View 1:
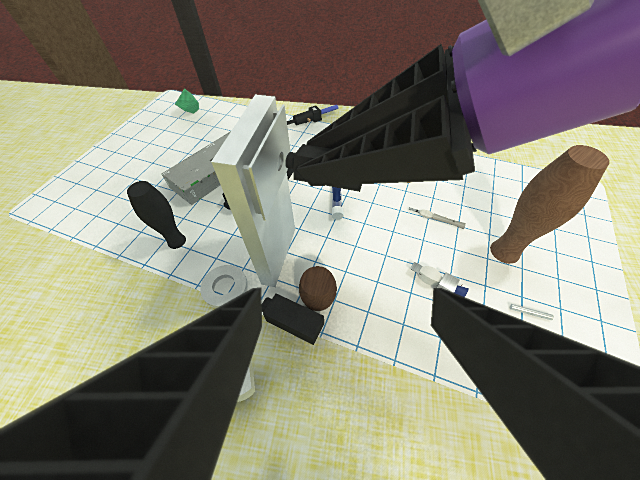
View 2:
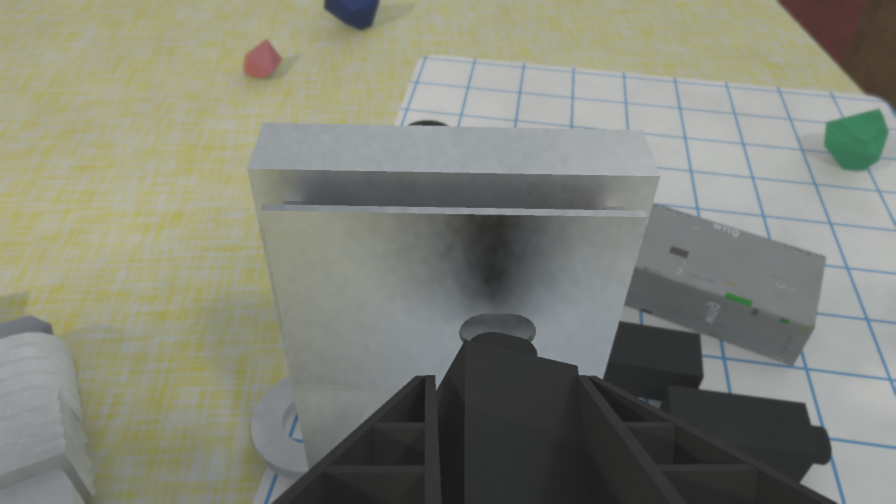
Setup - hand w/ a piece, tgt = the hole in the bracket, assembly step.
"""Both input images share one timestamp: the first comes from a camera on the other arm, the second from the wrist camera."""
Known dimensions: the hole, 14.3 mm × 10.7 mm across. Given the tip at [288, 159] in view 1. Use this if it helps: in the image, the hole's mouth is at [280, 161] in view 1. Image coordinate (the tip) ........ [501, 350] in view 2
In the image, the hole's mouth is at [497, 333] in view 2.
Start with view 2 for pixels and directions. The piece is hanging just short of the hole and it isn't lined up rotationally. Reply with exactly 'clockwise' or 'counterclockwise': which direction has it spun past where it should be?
clockwise
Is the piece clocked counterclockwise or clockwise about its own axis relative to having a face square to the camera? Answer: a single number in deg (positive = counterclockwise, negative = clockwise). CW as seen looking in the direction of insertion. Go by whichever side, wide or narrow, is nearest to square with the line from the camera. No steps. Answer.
-23.1
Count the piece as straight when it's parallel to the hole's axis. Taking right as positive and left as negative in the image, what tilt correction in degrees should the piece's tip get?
-1.6°
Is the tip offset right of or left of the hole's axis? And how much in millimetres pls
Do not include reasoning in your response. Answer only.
0 mm
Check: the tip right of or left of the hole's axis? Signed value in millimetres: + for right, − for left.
0
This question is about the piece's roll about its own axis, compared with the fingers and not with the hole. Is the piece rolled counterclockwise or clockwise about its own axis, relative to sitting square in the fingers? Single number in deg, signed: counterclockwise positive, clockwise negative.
-17.1
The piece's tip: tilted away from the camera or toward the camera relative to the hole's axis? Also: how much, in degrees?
1.2° toward
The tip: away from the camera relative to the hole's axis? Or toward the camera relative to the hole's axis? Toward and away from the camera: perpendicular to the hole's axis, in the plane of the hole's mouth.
toward
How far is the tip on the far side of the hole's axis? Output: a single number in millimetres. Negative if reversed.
-2
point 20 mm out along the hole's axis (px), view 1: [308, 165]
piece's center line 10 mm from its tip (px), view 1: [302, 162]
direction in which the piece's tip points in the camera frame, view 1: [-0.97, -0.20, 0.13]
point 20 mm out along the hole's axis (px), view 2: [504, 425]
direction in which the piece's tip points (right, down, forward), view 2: [0.02, -0.70, 0.72]
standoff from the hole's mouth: 6 mm
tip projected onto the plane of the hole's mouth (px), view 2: [499, 325]
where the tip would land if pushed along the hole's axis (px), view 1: [280, 158]
